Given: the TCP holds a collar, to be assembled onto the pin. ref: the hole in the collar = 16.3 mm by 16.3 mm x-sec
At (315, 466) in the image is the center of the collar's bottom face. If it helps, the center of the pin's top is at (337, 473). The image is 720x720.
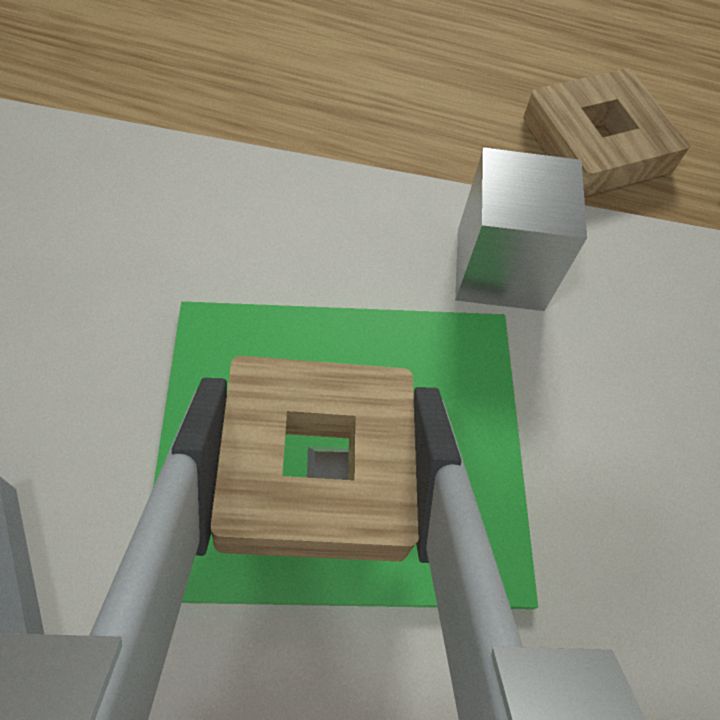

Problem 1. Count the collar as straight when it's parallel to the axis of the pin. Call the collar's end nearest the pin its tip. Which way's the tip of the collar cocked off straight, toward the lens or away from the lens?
Toward

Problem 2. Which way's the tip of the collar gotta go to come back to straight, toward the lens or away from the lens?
Away

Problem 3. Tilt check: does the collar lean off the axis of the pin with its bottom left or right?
left

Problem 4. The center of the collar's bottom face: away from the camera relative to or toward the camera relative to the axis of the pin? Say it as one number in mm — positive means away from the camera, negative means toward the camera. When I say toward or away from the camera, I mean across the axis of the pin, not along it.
-0.4
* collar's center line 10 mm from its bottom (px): (318, 450)
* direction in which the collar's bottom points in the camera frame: [-0.13, 0.52, 0.85]
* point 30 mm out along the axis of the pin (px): (342, 428)
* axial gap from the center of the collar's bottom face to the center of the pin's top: 4.9 mm
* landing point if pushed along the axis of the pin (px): (315, 472)
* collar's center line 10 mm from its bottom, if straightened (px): (316, 452)
